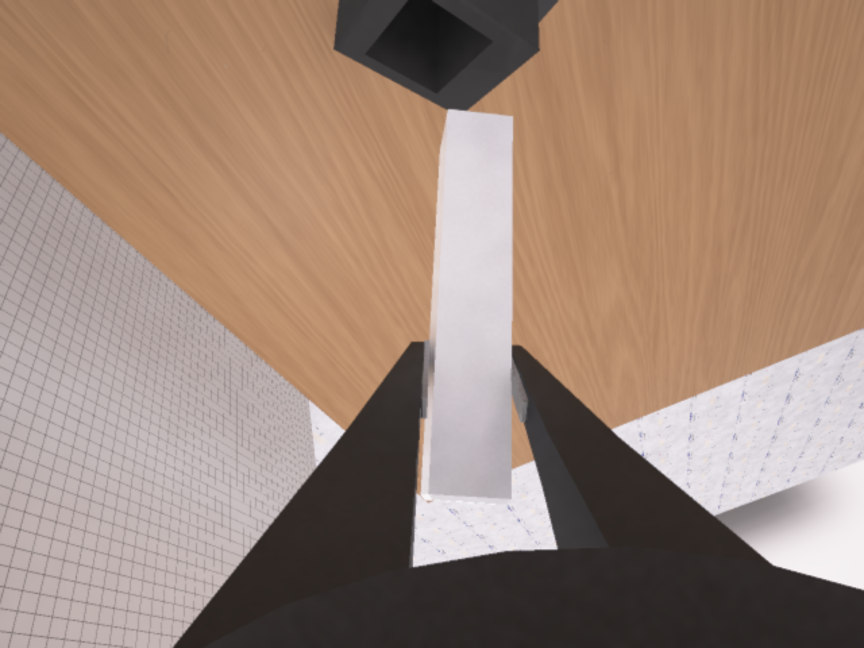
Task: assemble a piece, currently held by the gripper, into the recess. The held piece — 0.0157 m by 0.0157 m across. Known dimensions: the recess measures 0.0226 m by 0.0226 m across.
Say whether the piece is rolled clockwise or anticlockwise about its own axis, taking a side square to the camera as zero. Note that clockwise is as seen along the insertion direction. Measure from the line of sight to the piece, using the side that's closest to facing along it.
clockwise
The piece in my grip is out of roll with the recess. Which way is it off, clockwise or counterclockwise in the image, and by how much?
Counterclockwise, by 30°.
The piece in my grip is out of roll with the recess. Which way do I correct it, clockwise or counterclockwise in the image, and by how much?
Clockwise, by 30°.
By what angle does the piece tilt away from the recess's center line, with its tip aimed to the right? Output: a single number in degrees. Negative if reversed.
1
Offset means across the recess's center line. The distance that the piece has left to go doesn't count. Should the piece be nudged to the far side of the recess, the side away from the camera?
No
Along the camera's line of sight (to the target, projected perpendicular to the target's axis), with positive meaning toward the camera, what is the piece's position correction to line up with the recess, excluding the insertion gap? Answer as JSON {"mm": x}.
{"mm": 9.9}
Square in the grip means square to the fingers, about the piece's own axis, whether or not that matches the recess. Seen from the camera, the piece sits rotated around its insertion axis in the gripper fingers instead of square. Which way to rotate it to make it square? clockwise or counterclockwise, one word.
counterclockwise
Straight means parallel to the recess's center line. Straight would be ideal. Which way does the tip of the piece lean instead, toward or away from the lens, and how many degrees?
Away from the lens, 2°
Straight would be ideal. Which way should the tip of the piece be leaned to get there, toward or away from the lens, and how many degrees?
Toward the lens, 2°
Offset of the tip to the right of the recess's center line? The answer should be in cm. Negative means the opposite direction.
1.22
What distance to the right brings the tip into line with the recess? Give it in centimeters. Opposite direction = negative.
-1.22
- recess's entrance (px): (427, 48)
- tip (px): (474, 131)
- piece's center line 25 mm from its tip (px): (471, 218)
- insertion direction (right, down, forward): [0.04, -0.96, 0.29]
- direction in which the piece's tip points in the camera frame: [0.06, -0.95, 0.32]
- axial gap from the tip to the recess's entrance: 1.63 cm
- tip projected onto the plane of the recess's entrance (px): (475, 78)
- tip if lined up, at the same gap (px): (425, 103)
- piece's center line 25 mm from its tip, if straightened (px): (473, 219)
